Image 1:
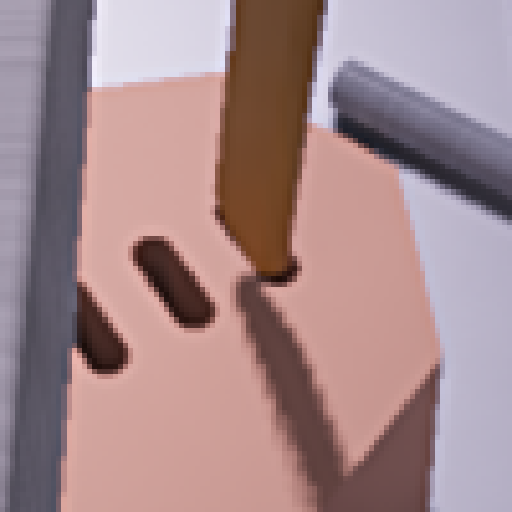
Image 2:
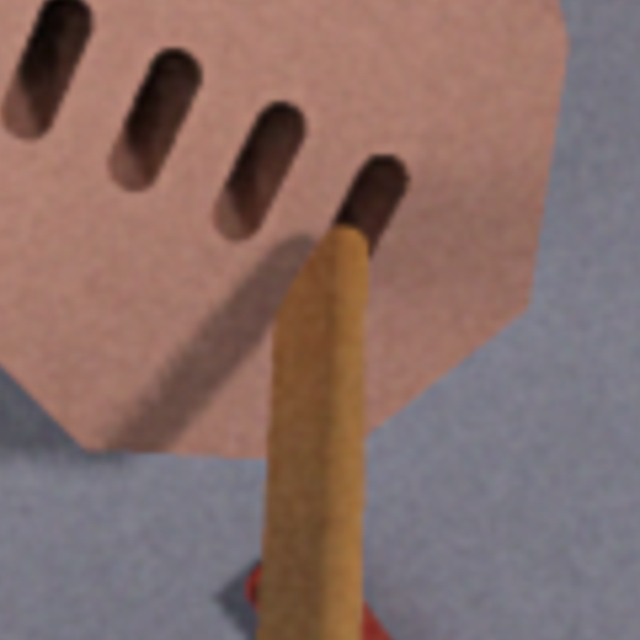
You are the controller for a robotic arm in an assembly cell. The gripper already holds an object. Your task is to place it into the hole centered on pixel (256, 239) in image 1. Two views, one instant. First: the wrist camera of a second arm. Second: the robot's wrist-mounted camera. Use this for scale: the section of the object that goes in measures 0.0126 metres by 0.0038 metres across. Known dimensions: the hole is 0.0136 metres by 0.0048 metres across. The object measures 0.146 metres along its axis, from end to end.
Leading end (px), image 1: [248, 243]
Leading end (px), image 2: [320, 261]
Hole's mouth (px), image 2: [360, 223]
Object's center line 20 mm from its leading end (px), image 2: [316, 391]
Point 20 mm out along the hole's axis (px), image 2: [368, 324]
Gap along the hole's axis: 4.8 mm
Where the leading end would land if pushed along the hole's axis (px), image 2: [319, 238]
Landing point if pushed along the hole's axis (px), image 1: [249, 269]

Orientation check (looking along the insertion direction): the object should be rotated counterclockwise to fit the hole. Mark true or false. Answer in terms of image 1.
True

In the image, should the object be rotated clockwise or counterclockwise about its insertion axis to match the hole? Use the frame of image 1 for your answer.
counterclockwise

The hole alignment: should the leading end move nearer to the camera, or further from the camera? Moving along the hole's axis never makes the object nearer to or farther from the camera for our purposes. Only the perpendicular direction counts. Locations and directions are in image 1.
Further

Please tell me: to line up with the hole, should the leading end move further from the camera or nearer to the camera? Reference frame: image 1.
Further

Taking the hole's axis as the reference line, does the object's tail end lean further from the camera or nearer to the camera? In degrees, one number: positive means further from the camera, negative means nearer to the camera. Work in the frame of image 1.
-6

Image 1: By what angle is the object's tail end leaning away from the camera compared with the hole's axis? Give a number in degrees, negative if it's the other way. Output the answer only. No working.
-6
